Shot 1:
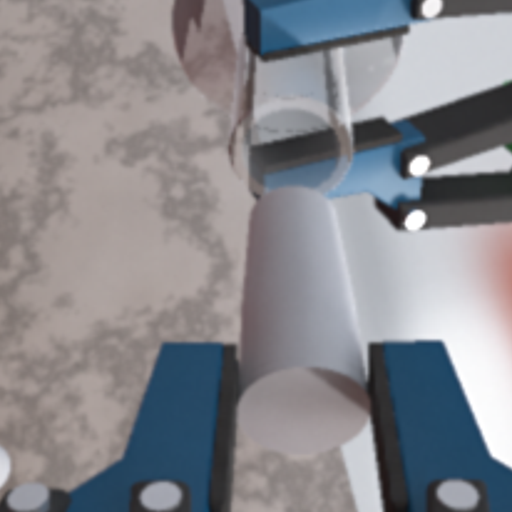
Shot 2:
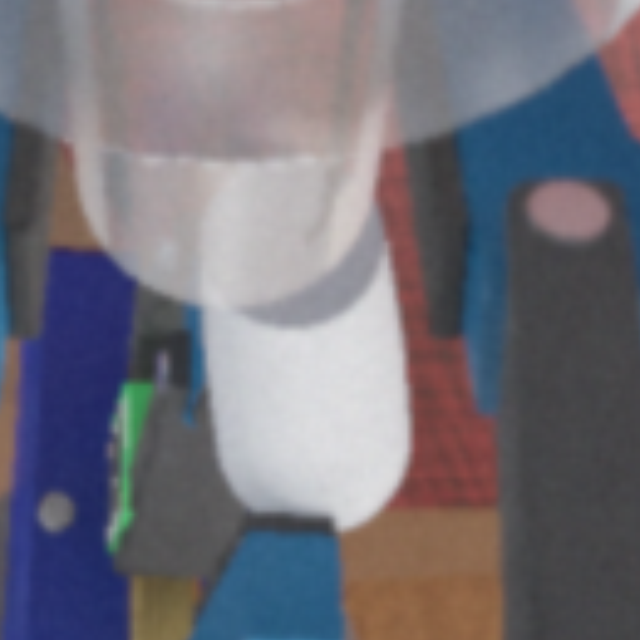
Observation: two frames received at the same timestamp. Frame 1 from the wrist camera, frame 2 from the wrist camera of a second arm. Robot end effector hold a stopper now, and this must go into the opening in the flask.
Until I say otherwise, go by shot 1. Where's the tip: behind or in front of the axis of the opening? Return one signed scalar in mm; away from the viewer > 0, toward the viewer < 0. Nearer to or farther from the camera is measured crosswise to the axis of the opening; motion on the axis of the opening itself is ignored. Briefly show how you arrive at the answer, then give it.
Shot 1: tip at (292, 220), opening at (291, 152)
Shot 2: tip at (292, 239), opening at (225, 162)
Let g be the gap along the axis, d the offset away from shot 1's camera, and s the offset to the right in shot 1
s ≈ 0.0 mm
In shot 1 it looks 12.4 mm out along the axis: 0.51 g + 0.86 d = 12.4
In shot 2 it looks 5.9 mm across the axis (right is positive): 1.0 d + 0.02 s = 5.9
Solving: g = 14.4 mm, d = 5.9 mm
Answer: 5.9
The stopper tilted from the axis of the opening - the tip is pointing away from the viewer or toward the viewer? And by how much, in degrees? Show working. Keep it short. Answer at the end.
If it were straight, the stopper would be seen about 35° from end-on
It's seen about 40° from end-on
Its tail end leans 40 - 35 = 5° away from the viewer, so its tip points toward the viewer
Answer: toward, 5°
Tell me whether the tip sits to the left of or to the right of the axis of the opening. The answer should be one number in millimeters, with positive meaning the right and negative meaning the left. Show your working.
Tip at (292, 220), opening at (291, 152)
Gap along the axis ≈ 14.3 mm
Pushed straight in, it lands at (291, 178)
Its miss has a component of 0.1 px to the right
Scale that way ≈ 5.15 px/mm
Offset = 0.1 / 5.15 = 0.0 mm
Answer: 0.0
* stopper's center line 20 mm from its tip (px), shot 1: (297, 297)
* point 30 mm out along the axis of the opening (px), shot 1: (292, 245)
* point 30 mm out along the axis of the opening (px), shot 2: (222, 311)
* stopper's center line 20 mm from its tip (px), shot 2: (302, 336)
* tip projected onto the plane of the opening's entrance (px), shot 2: (298, 163)
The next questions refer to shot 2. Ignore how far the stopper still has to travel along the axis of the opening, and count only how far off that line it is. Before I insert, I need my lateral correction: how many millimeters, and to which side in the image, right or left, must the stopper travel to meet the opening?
5.9 mm, left
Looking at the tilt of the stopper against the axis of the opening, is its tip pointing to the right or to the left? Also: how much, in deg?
left, 5°
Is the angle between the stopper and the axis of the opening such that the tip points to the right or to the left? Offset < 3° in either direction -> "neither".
left
